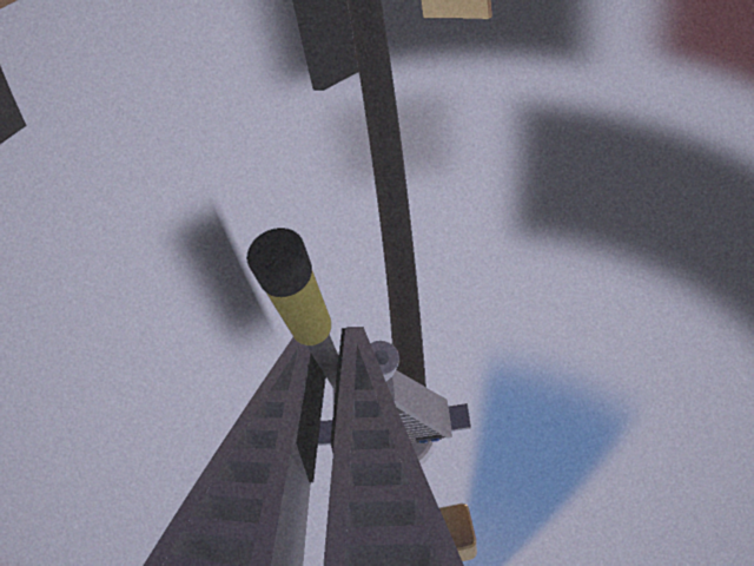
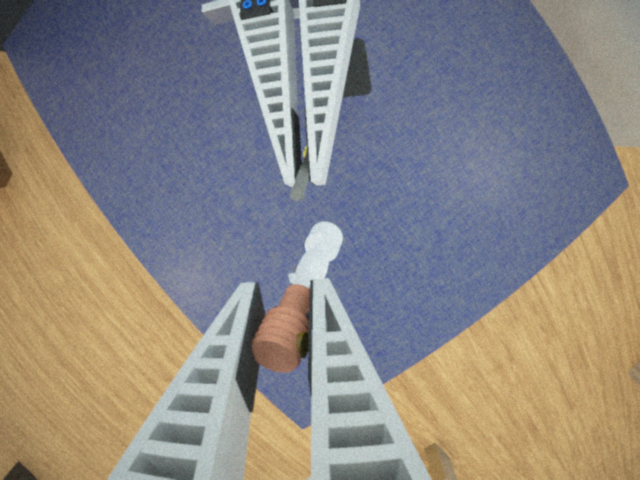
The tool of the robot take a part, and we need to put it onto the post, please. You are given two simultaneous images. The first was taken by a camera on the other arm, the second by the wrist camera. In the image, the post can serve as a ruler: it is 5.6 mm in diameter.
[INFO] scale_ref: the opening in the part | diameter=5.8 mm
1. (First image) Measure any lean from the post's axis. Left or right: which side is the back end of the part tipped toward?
Left

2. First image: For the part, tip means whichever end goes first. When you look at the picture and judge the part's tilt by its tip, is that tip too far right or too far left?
The tip is too far right.

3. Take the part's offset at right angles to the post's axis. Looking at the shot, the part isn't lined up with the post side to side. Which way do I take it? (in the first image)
Left

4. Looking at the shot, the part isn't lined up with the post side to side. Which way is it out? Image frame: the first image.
Right

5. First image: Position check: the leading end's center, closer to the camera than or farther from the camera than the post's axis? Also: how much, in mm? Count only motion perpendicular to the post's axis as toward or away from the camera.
11.9 mm farther
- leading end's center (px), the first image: (381, 357)
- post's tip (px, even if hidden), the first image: (346, 394)
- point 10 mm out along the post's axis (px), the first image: (350, 401)
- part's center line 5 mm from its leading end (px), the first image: (379, 361)
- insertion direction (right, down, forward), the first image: [-0.06, -0.49, -0.87]
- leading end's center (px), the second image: (326, 235)
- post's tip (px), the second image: (296, 195)
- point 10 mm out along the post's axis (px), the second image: (292, 206)
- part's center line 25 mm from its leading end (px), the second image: (311, 271)
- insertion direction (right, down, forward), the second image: [0.08, -0.52, 0.85]
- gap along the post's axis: 8.4 mm
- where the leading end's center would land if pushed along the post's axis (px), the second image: (327, 225)
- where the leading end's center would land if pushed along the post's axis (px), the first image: (379, 349)
